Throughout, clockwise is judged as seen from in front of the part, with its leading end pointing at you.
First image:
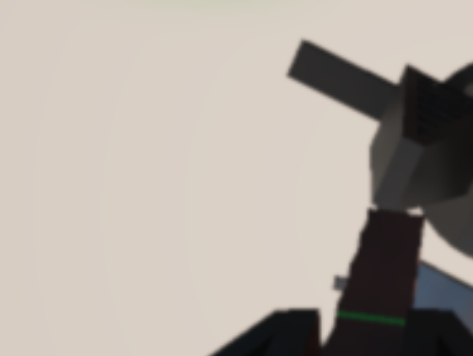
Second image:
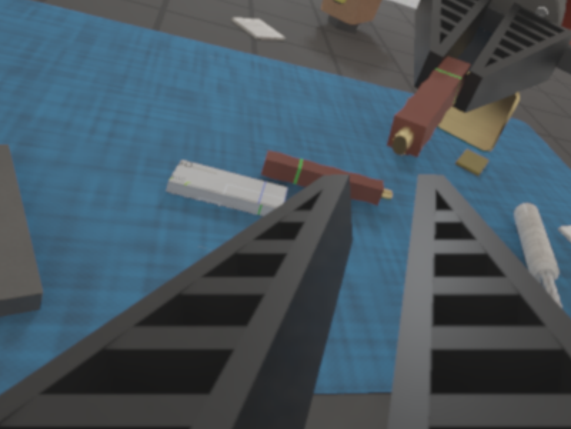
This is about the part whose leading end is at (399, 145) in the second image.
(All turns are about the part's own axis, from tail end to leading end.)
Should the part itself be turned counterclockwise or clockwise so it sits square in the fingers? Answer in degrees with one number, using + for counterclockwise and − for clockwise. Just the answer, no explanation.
-8
